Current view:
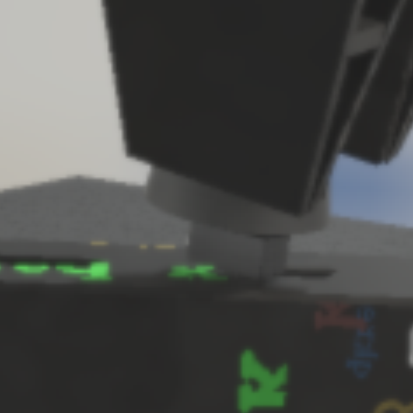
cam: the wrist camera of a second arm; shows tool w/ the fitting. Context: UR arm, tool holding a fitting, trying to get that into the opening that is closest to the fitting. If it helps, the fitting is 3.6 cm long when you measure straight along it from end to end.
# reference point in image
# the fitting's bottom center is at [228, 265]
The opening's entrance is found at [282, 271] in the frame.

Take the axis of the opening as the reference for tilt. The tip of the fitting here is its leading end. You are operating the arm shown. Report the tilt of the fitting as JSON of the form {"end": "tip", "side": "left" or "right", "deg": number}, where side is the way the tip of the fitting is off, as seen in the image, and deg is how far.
{"end": "tip", "side": "left", "deg": 5.0}

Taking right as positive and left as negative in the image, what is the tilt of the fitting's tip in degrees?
-5.0°

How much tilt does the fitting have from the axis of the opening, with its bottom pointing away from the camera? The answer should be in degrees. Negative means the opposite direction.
5.1

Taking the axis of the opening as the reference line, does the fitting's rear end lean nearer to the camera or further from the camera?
nearer

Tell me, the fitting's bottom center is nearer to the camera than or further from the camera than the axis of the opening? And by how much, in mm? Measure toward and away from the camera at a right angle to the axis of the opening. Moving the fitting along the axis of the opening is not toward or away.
2 mm nearer

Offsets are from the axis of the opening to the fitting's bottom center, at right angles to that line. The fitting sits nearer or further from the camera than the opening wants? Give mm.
Nearer, 2 mm.

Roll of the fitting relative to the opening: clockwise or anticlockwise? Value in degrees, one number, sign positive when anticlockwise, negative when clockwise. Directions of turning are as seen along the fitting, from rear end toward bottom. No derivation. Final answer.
-24.6
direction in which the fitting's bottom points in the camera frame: [-0.15, 0.97, 0.20]
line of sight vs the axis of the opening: 77.2°

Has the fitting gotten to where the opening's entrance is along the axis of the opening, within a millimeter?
yes
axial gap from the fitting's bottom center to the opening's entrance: 1 mm
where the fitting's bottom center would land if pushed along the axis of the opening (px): [227, 274]
